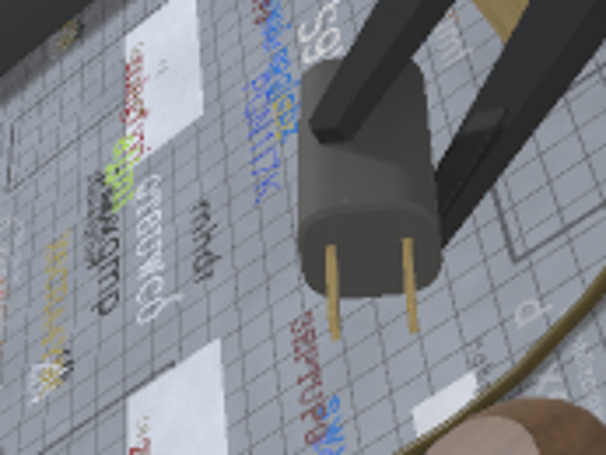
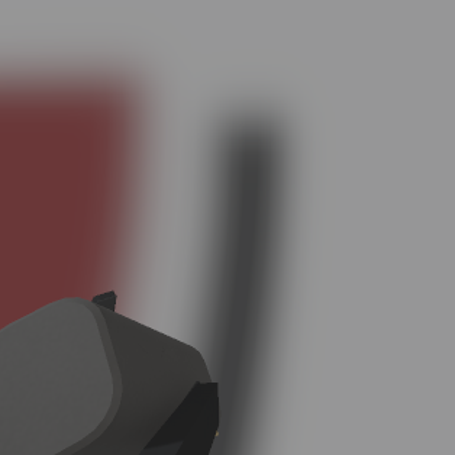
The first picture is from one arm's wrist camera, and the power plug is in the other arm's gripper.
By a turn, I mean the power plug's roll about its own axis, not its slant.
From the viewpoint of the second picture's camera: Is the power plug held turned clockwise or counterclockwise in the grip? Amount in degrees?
26 degrees counterclockwise

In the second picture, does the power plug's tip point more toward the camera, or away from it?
away

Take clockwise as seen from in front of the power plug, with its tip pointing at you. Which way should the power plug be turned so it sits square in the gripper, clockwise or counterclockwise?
counterclockwise

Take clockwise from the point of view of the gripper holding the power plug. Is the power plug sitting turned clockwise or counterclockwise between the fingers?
counterclockwise

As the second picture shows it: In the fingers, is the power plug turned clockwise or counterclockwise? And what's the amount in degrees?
26 degrees counterclockwise
